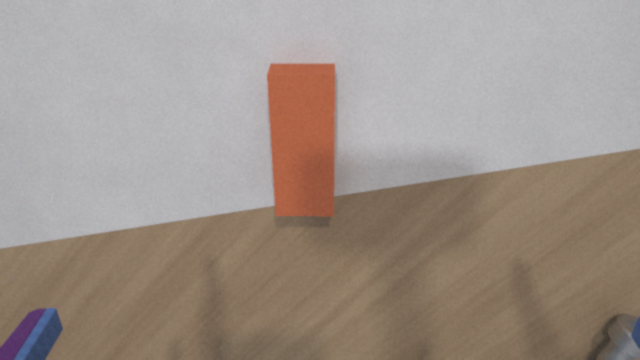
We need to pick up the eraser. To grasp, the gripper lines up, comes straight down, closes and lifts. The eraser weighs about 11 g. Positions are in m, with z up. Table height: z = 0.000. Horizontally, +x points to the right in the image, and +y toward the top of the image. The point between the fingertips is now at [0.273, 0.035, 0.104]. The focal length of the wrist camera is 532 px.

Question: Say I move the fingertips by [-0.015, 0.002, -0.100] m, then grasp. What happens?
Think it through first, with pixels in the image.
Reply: Open fingertips: [144, 101] and [450, 102]
Their height above the table: 0.005 m
Way in: clear.
The fingers overlap it by 0.007 m from their tips.
Width at the pads: 0.021 m
Once gripped, the pads press on it head-on.
Weight: about 11 g
Center of mass: [303, 143], 0.015 m horizontally from the middle of where it's gripped
The pads can hold that.
Answer: It's held firmly, and lifts cleanly.
